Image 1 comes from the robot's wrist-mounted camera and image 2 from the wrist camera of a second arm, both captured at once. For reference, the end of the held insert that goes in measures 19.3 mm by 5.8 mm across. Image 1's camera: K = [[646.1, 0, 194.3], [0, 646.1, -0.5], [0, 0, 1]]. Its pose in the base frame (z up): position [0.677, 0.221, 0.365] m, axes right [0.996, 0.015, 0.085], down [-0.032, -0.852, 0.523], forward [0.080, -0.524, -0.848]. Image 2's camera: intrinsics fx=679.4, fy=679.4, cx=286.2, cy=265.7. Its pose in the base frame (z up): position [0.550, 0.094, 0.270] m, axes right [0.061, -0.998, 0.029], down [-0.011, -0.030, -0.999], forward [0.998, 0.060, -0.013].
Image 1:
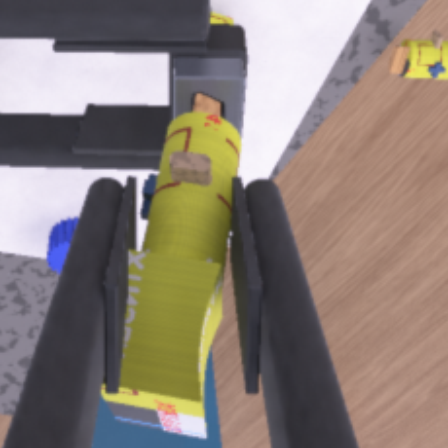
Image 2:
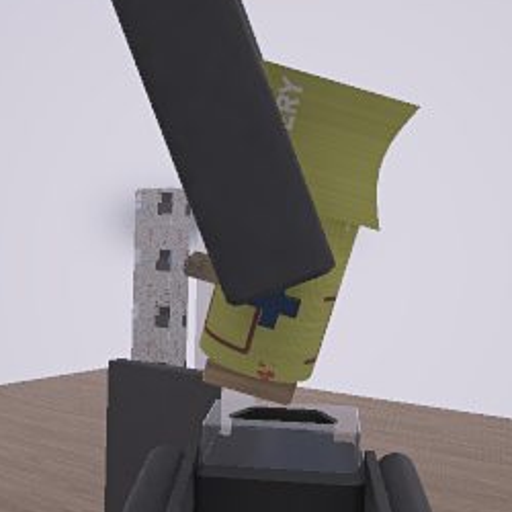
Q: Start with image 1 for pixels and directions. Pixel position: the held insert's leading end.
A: (209, 115)

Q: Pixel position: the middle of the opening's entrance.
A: (207, 124)

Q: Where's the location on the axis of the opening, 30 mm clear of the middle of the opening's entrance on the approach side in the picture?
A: (210, 216)

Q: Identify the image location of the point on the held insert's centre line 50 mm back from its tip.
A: (171, 324)

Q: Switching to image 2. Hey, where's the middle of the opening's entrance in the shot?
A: (283, 414)

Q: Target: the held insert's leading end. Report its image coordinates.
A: (246, 388)

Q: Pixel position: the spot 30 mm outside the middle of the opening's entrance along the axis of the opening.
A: (289, 274)

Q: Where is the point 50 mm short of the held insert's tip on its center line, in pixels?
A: (314, 161)

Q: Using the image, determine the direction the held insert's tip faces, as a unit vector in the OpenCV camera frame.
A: [-0.27, 0.92, 0.27]

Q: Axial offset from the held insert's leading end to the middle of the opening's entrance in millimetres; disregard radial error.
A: 5 mm

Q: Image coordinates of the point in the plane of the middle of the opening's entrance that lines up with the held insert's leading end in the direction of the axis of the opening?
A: (246, 412)

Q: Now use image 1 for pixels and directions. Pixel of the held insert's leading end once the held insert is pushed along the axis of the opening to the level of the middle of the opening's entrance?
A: (208, 101)

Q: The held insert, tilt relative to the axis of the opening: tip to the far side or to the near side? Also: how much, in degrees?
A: Near side, 14 degrees

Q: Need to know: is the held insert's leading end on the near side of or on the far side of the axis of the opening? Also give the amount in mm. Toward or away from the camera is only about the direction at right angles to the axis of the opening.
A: Near side, 8 mm

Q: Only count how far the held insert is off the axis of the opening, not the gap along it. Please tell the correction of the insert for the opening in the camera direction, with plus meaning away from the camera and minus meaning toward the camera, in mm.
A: +8 mm

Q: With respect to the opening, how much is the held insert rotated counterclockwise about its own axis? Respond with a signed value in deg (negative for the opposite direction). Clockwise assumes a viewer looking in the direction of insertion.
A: 2

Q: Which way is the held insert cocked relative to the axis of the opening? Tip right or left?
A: Right

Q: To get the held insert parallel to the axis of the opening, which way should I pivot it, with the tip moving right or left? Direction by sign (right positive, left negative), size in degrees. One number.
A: -10

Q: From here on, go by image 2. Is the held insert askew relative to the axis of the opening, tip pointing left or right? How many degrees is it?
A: Left, 14 degrees
